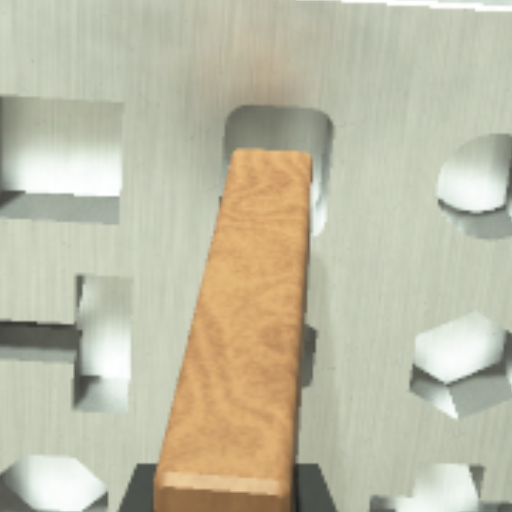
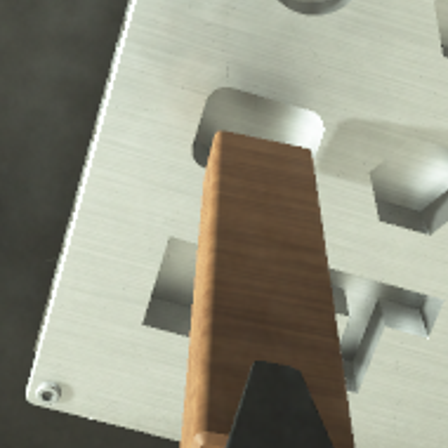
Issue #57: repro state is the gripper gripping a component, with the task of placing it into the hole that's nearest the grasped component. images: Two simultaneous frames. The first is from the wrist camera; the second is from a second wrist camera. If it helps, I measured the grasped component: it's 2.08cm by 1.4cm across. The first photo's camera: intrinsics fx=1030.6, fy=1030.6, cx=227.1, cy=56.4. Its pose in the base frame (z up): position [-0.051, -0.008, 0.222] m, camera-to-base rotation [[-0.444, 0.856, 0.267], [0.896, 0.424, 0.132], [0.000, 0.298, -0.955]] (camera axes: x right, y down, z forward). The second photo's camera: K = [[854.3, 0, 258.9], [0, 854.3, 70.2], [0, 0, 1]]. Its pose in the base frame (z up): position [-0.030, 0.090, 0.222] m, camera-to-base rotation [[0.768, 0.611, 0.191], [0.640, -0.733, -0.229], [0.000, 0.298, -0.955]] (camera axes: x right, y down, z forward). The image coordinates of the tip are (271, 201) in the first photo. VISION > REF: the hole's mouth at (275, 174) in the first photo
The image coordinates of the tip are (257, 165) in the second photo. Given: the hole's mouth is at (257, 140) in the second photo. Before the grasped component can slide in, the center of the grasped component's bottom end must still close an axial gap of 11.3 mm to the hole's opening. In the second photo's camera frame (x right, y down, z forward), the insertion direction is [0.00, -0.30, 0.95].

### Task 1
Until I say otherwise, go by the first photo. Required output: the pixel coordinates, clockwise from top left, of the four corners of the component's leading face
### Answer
(237, 151), (307, 154), (304, 250), (237, 247)
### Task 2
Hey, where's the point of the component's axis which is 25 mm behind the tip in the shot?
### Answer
(261, 277)
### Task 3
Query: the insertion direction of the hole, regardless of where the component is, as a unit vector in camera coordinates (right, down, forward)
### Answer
[0.00, -0.30, 0.95]
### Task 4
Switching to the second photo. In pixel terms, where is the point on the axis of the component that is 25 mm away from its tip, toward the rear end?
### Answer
(259, 234)
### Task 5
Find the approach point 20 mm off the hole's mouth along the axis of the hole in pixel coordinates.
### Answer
(257, 177)
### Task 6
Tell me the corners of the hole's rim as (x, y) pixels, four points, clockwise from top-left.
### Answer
(212, 81), (329, 116), (301, 195), (186, 163)
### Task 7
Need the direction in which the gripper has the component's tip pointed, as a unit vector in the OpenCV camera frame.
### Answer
[-0.01, -0.40, 0.91]
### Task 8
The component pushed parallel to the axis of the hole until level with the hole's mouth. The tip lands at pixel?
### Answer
(257, 145)
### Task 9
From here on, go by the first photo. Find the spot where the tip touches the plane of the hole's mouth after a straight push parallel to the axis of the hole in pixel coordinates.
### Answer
(269, 175)
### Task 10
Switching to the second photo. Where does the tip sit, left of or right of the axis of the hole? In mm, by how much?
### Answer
0 mm
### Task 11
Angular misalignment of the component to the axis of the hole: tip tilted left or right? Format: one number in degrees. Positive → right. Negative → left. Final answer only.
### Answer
-0.9
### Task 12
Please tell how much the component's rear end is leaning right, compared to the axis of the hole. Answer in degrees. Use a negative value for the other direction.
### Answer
0.9
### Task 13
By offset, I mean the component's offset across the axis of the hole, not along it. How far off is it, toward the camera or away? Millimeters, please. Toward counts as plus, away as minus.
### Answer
-1 mm
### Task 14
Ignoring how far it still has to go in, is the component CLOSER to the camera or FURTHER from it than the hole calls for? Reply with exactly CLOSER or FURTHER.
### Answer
FURTHER
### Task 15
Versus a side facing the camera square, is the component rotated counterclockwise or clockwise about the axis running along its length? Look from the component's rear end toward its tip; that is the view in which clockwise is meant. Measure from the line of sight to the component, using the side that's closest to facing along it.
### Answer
clockwise
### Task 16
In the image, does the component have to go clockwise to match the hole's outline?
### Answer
Yes.
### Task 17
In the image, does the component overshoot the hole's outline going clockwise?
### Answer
No.
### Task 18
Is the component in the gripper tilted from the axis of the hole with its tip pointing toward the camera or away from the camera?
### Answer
toward
